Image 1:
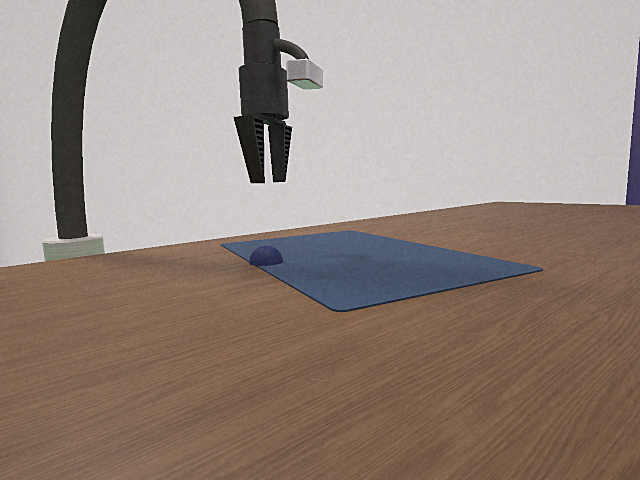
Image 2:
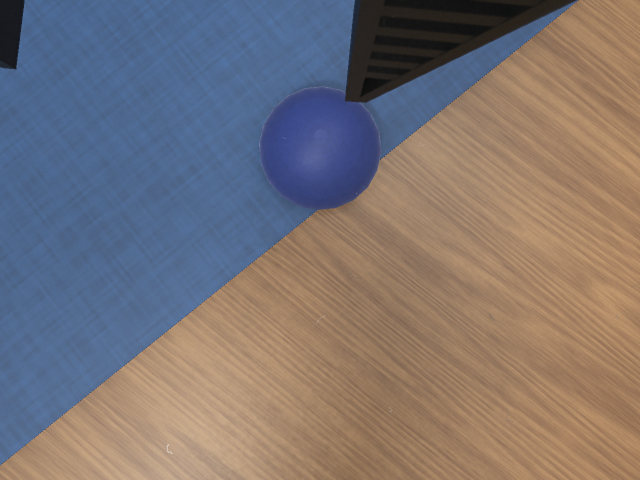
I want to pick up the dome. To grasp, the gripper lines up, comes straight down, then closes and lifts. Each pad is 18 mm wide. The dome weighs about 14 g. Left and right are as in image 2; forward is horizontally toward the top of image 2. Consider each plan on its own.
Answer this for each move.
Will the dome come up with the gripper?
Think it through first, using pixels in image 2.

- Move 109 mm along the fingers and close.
Open fingertips: (168, 143) and (334, 159)
Their height above the table: -6 mm
Way in: a finger hits the dome at (338, 137).
Answer: No.

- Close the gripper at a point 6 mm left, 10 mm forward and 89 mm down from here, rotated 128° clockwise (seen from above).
Open fingertips: (162, 178) and (289, 46)
Their height above the table: 13 mm
Way in: clear.
Between the pads: nothing. They close 4 mm to the side of it.
Answer: No.
